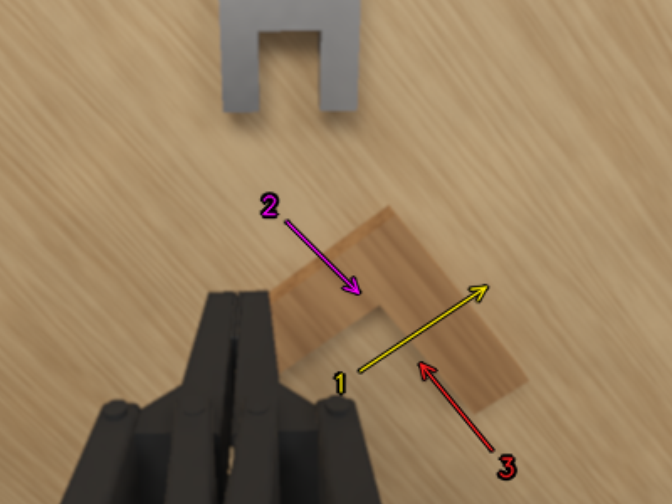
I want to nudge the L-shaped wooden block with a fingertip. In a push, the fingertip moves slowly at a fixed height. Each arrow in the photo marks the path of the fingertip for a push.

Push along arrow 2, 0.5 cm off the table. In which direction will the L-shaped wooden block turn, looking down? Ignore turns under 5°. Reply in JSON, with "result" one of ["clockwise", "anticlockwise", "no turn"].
{"result": "no turn"}
